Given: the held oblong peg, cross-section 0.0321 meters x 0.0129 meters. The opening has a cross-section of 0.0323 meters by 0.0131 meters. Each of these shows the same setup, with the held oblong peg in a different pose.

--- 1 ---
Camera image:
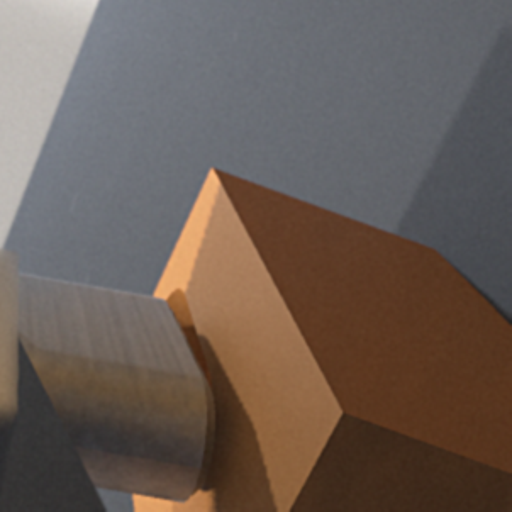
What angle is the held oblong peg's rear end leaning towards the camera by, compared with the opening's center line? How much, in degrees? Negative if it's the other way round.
-3

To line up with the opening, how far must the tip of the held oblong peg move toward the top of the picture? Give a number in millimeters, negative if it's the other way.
+1.3

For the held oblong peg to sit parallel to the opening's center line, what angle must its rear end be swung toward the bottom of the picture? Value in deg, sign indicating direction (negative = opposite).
-10

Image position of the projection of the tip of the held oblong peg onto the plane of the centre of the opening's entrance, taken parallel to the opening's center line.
(195, 396)

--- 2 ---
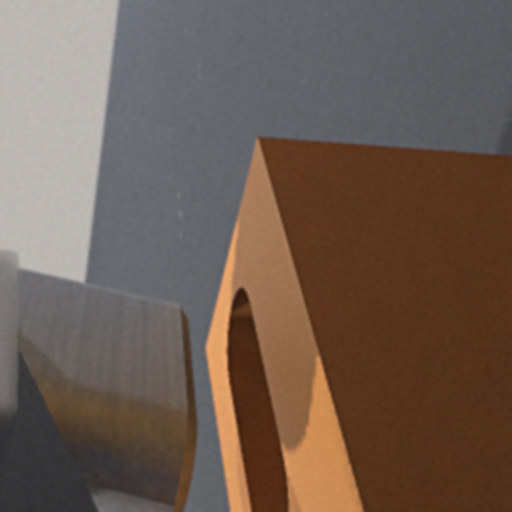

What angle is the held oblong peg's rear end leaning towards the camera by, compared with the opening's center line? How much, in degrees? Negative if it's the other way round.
-2

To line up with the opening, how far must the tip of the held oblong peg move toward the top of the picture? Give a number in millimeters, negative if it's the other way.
0.0

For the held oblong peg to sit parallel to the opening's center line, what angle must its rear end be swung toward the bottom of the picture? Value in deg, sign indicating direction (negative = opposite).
+8

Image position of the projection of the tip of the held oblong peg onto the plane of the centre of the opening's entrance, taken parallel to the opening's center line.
(253, 415)

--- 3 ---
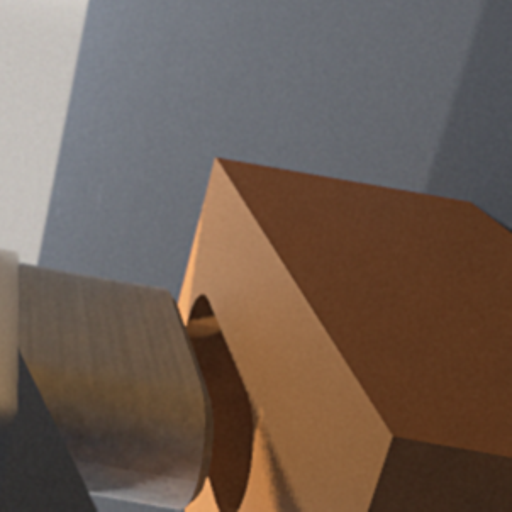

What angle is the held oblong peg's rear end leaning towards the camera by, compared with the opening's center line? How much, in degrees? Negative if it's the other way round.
0

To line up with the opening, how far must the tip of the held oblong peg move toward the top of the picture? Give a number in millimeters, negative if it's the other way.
0.0

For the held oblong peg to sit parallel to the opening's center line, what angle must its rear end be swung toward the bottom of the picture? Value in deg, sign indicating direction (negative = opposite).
0

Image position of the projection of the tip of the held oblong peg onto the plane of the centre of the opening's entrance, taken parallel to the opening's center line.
(211, 393)

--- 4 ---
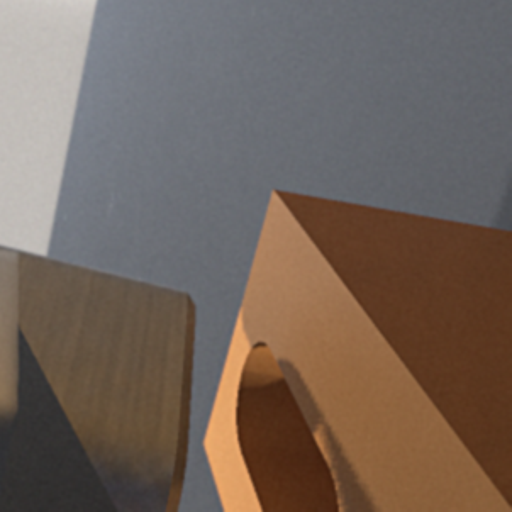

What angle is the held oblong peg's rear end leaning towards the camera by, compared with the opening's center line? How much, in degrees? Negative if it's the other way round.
-8

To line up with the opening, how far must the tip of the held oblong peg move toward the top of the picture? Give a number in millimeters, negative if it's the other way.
-2.9

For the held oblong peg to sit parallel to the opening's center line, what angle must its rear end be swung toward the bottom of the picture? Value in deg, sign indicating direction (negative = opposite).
+5

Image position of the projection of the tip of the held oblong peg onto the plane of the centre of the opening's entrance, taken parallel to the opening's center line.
(267, 426)

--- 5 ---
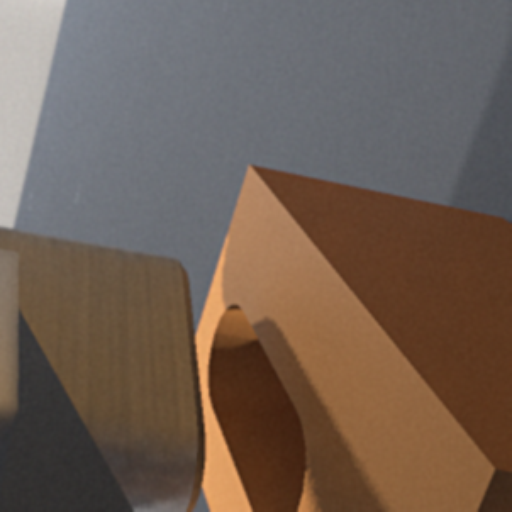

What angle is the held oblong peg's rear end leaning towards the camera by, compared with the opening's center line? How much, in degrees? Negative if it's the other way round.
-3

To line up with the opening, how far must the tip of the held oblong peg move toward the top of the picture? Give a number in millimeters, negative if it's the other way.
-1.5

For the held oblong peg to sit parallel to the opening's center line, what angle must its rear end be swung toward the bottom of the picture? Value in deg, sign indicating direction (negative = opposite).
-1

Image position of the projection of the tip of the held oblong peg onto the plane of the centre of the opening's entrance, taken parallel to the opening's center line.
(242, 392)

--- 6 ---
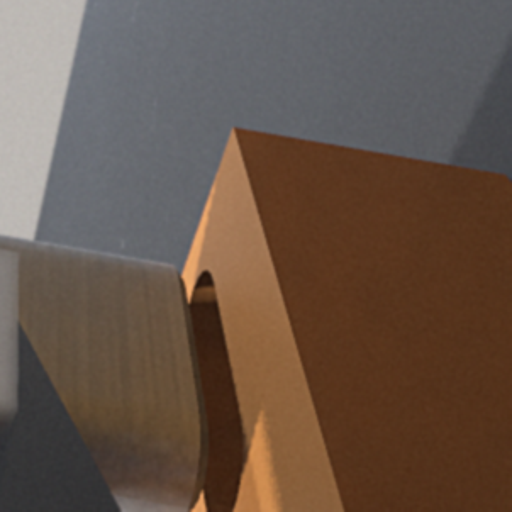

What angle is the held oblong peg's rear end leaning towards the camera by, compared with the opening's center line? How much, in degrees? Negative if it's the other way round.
0

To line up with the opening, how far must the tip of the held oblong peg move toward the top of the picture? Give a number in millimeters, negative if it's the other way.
0.0

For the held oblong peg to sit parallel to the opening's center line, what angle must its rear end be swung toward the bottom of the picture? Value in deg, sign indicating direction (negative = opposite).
0

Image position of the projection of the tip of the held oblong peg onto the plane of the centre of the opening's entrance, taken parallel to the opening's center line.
(209, 387)

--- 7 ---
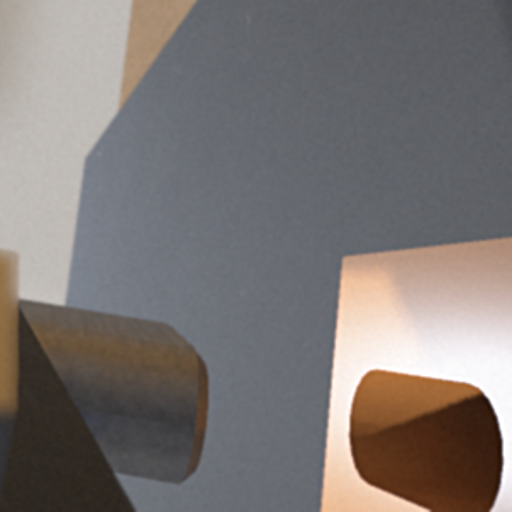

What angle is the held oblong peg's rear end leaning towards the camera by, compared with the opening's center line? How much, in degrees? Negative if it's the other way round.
-5

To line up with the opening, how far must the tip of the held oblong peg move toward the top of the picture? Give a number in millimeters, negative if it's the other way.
0.0

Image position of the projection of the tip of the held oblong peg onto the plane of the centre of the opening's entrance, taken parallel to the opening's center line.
(413, 437)

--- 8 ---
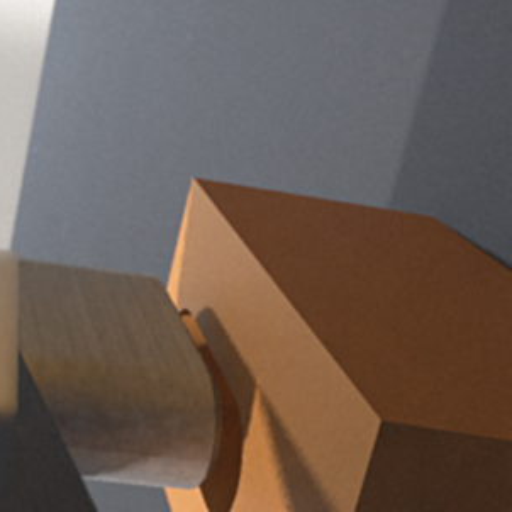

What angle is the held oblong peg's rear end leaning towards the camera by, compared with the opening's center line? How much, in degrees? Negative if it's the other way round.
+3

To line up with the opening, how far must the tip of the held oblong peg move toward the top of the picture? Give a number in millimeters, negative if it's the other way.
-3.0

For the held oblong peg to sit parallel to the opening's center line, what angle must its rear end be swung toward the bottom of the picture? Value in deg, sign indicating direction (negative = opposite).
-2

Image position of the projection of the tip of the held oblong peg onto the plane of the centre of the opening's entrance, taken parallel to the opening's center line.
(204, 376)
